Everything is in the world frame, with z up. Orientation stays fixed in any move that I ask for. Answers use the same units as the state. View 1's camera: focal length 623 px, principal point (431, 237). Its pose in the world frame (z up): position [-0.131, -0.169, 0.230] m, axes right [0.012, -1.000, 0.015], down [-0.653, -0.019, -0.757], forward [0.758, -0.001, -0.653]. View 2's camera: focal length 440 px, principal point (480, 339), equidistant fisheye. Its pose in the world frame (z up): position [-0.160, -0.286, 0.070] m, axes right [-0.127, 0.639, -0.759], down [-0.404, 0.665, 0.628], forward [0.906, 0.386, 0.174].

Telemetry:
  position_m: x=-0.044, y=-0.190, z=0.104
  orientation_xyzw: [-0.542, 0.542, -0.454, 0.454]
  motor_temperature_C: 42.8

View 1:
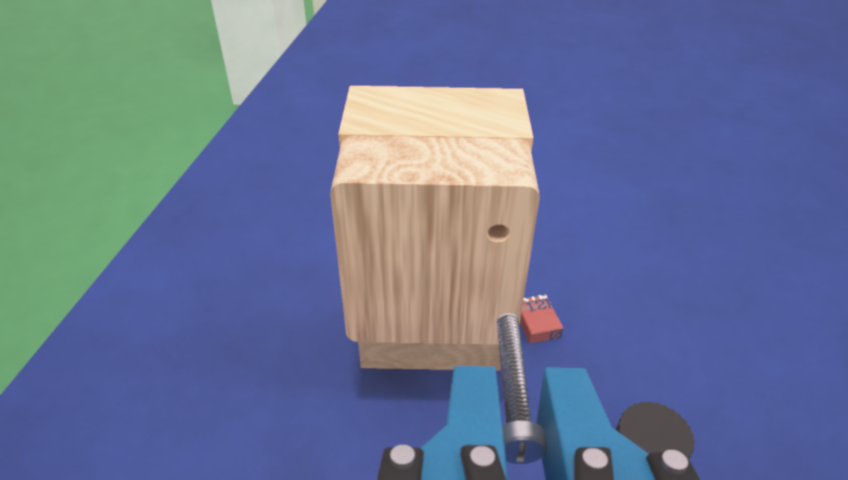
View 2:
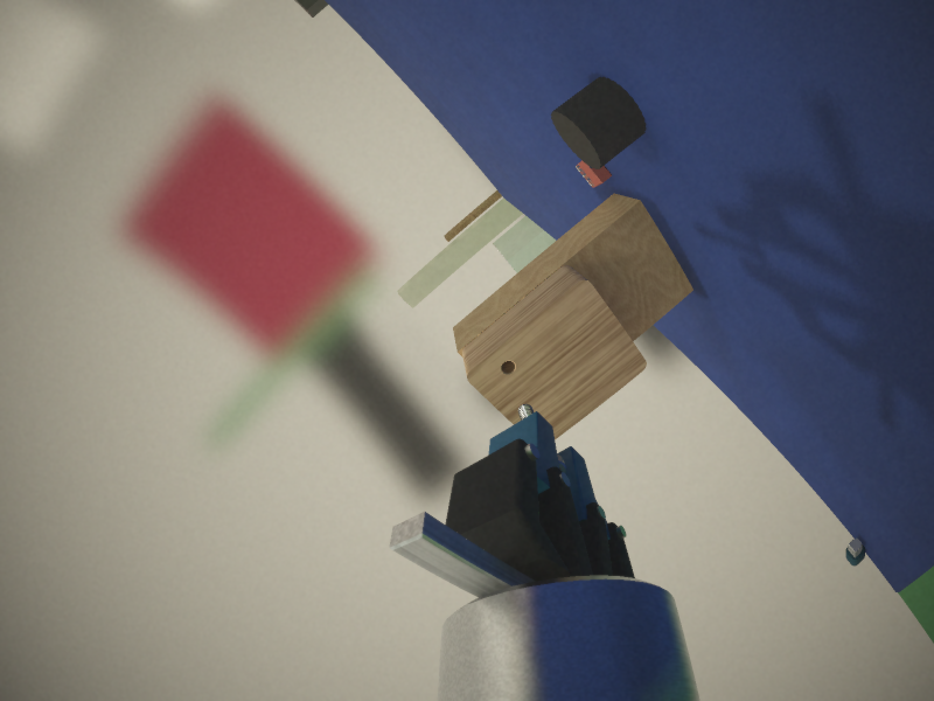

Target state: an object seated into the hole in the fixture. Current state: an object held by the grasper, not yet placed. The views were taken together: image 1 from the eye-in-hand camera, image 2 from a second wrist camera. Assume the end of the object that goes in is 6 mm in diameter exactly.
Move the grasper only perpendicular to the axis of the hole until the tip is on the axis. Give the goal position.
x=-0.044, y=-0.190, z=0.104
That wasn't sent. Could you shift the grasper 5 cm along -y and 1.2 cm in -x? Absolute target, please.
x=-0.056, y=-0.240, z=0.104
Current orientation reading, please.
[-0.542, 0.542, -0.454, 0.454]
